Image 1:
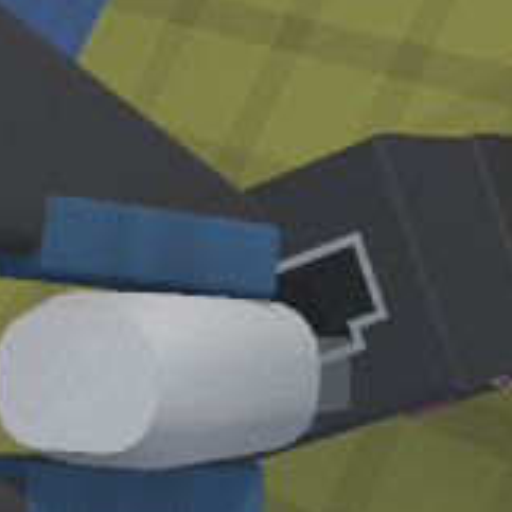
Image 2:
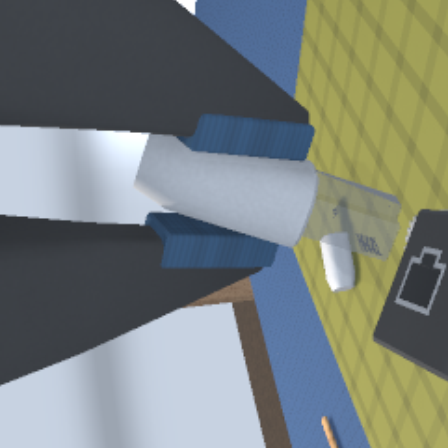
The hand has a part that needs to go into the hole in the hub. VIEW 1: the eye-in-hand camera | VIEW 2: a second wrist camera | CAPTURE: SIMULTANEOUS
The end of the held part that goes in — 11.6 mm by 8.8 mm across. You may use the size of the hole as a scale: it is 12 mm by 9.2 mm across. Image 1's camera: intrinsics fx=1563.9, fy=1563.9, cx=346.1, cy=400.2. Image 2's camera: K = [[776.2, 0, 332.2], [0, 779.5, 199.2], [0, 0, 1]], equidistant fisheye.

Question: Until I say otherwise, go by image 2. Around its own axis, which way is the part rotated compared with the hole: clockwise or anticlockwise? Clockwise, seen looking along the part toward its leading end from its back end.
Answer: clockwise
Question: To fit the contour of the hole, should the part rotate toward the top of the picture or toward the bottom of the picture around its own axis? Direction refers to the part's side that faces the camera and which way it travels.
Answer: up
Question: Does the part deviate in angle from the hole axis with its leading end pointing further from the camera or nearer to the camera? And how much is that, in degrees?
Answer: nearer, 5°
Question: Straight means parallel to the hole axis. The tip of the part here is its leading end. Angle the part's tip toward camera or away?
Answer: away
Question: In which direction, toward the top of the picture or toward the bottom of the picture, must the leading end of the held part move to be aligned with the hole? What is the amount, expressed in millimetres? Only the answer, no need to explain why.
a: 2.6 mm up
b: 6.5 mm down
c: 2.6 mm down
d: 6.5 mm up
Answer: b
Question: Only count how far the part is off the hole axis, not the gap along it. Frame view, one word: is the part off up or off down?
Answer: up
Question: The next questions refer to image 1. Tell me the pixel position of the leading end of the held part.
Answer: (292, 370)
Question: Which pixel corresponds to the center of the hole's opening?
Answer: (312, 297)
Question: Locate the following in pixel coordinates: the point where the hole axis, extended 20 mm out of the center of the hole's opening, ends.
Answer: (221, 314)
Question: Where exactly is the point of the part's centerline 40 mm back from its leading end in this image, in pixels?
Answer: (89, 380)
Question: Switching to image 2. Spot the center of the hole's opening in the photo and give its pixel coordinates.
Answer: (419, 284)
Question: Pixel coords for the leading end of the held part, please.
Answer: (387, 230)
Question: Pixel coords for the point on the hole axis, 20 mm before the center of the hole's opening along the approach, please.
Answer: (317, 244)
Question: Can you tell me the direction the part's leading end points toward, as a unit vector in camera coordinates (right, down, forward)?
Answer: [0.93, 0.29, 0.22]
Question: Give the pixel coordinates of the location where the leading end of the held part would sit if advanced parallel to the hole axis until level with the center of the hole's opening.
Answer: (433, 249)
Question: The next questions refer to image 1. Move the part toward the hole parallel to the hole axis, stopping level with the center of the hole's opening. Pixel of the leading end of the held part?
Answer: (331, 359)
